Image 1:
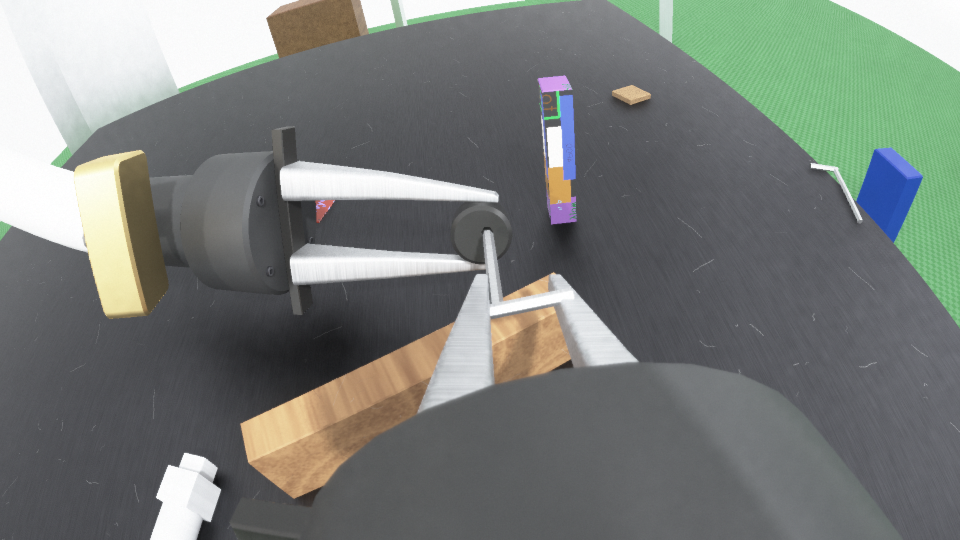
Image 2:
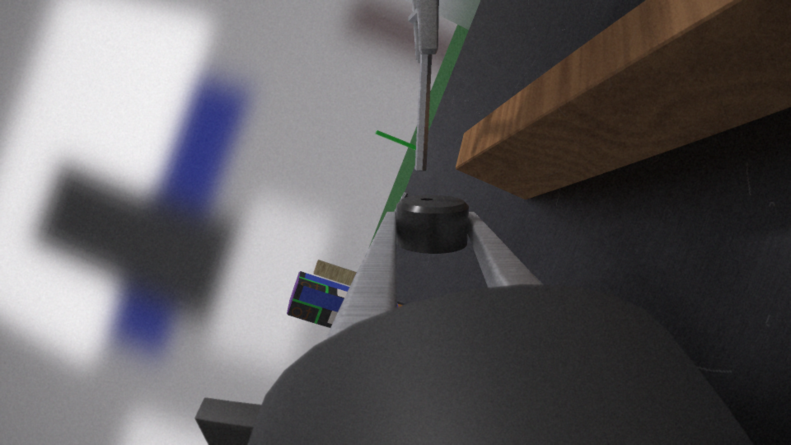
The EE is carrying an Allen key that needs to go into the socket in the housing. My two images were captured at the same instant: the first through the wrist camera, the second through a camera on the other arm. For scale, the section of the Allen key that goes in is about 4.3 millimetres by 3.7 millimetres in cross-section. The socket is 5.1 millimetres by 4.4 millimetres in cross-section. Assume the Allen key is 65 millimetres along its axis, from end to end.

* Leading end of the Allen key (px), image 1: (487, 234)
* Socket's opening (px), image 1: (487, 232)
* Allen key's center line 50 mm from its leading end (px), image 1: (494, 290)
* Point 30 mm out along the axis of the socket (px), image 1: (489, 256)
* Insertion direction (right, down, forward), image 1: [-0.01, -0.37, 0.93]
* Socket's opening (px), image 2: (426, 199)
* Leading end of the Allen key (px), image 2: (420, 170)
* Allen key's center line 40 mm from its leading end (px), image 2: (425, 62)
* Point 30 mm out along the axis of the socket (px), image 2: (427, 118)
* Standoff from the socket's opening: 11 mm
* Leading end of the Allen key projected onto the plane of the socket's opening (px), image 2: (420, 199)
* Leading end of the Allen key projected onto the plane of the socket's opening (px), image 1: (487, 226)

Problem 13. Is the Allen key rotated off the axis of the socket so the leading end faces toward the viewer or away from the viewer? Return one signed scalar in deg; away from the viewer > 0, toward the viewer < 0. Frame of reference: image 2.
-1

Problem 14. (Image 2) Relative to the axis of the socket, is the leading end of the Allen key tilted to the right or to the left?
Left
